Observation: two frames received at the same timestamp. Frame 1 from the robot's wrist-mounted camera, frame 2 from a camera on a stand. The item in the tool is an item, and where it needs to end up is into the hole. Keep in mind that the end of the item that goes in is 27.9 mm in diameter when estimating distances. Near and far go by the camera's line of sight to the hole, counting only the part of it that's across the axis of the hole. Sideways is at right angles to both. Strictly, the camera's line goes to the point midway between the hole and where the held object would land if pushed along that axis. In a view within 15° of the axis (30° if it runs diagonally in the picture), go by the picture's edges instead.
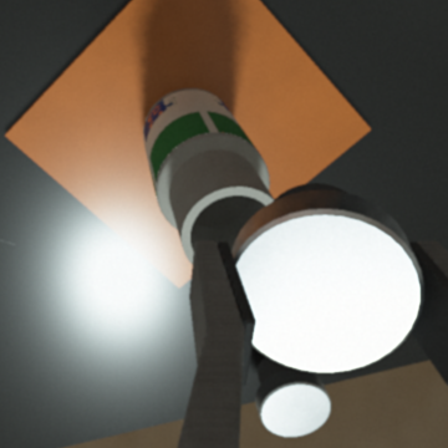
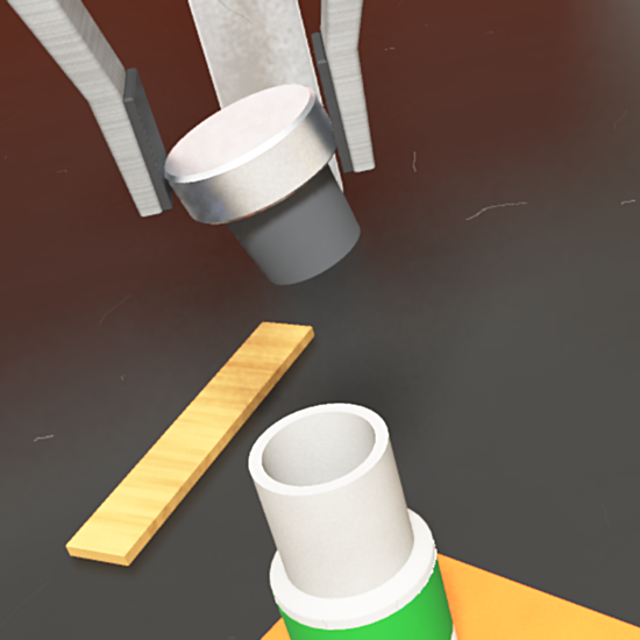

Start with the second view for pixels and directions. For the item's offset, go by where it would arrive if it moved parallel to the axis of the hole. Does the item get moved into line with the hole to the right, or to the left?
left
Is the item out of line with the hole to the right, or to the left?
right
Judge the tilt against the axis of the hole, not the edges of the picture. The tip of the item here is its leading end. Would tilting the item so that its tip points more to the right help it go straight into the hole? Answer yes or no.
no
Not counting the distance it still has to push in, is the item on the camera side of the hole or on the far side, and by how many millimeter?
On the far side, 22.0 mm.
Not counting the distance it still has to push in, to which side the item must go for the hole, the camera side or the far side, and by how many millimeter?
To the camera side, 22.0 mm.
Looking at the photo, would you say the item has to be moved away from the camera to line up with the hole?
No
